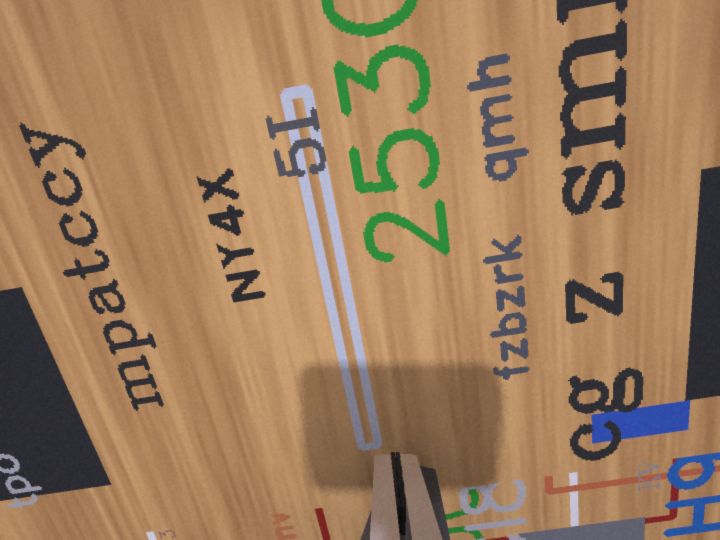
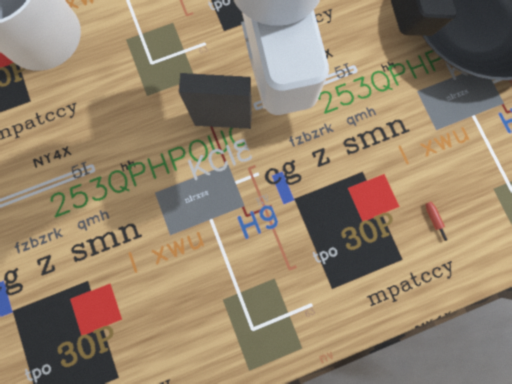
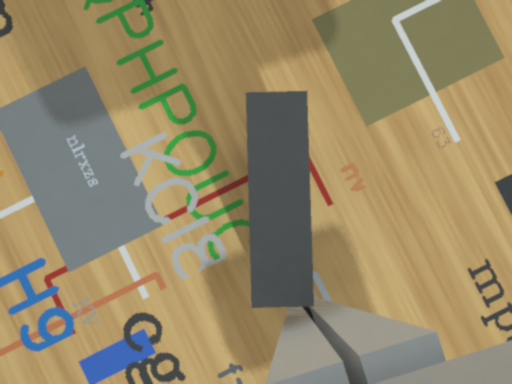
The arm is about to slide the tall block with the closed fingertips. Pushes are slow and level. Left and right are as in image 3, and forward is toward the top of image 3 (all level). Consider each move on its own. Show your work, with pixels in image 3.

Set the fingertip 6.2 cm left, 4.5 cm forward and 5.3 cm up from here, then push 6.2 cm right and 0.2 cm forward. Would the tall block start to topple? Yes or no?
Center of mass: (273, 201)
Path: (127, 207) to (323, 202)
The push is 7.4 cm up, and the edge of the base is 0.9 cm past the center of mass.
Tipping takes table friction over about 0.1, and most tables have more.
Answer: Yes

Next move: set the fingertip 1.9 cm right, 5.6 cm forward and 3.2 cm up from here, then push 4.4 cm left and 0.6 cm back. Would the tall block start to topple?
Center of mass: (273, 201)
Path: (369, 176) to (247, 192)
The push is 5.4 cm up, and the edge of the base is 1.0 cm past the center of mass.
Tipping takes table friction over about 0.2, and most tables have more.
Answer: Yes.
